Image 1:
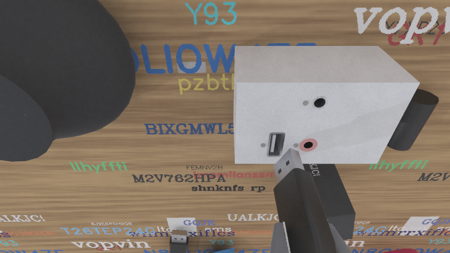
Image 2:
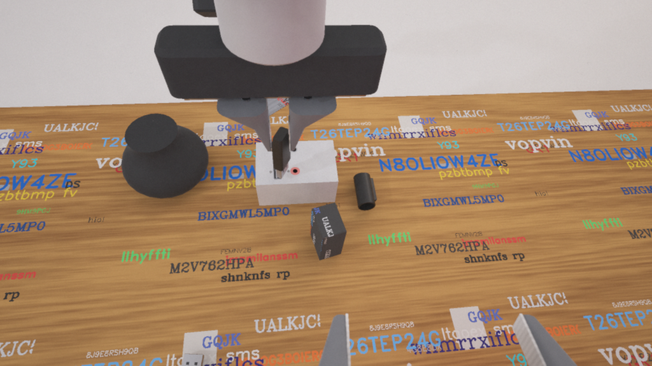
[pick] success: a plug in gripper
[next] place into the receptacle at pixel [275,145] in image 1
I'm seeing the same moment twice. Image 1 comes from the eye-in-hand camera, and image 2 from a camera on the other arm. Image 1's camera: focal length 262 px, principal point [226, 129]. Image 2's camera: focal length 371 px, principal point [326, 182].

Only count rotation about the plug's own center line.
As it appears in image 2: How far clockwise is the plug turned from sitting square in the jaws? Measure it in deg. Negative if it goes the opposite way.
28
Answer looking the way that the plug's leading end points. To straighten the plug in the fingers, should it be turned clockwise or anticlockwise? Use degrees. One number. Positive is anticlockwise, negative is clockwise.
28
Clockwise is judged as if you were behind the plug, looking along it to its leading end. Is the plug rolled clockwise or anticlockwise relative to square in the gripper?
Clockwise
